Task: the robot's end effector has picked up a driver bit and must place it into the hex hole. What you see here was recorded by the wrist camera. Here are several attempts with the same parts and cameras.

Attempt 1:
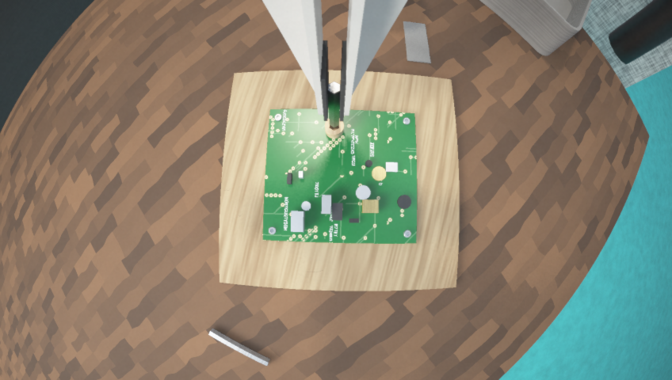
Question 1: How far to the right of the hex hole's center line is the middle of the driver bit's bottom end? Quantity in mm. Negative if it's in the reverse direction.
0
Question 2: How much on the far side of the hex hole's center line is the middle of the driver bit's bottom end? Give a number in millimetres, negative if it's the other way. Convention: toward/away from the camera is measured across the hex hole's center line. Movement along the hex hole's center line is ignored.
0
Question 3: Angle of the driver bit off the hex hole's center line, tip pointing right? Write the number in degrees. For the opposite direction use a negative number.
0

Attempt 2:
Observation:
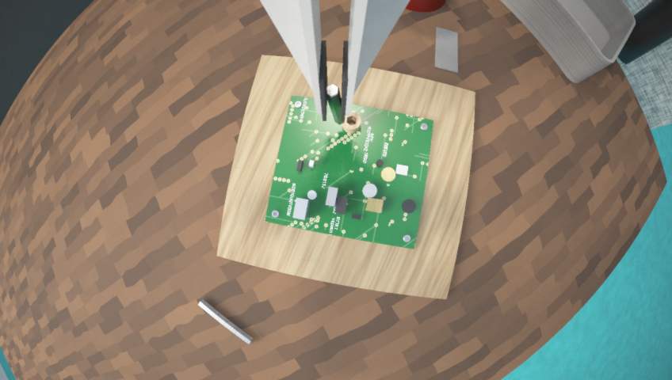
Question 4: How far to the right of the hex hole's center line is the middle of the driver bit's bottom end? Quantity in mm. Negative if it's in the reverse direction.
-6
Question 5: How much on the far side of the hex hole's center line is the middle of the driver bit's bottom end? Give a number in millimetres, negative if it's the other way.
-1
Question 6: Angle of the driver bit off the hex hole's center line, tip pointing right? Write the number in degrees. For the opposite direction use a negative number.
3

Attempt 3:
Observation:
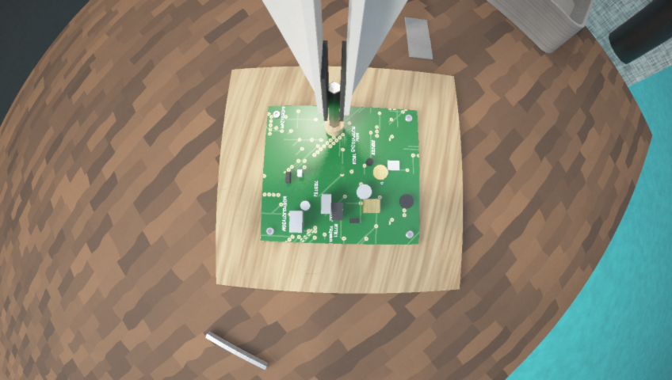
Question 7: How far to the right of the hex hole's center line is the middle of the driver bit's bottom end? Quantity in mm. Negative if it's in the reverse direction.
0
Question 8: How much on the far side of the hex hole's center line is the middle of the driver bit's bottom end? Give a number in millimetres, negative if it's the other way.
0
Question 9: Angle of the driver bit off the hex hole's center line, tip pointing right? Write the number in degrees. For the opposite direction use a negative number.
0

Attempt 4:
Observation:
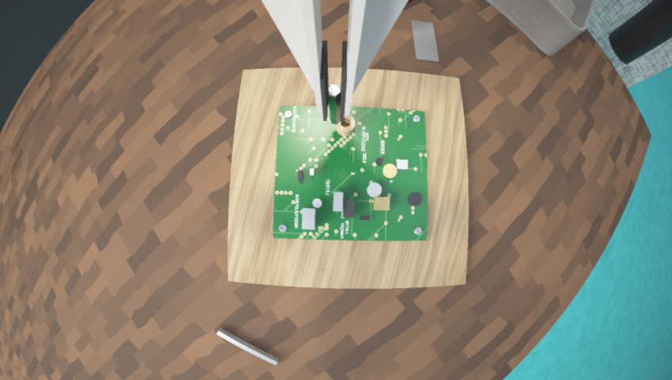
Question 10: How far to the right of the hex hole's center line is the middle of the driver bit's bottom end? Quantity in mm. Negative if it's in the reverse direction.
-5
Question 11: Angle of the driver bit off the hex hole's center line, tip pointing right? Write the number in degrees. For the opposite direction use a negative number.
1

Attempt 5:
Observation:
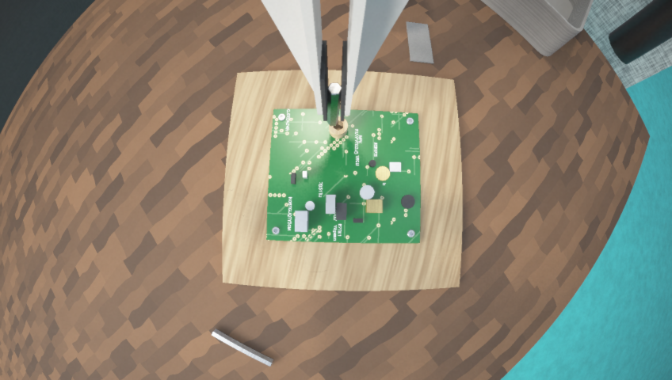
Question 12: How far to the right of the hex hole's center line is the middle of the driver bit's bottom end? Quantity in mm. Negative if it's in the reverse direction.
-3
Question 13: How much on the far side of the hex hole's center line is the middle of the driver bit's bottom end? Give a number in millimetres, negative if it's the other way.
0
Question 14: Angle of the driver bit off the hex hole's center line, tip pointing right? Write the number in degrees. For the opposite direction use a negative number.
-2
